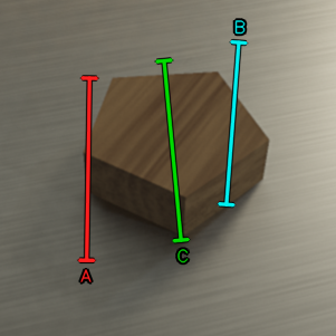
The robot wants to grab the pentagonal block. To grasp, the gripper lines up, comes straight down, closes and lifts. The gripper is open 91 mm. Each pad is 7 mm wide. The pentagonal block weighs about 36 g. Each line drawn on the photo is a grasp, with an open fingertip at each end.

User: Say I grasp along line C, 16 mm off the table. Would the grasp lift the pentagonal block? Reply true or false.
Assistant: true
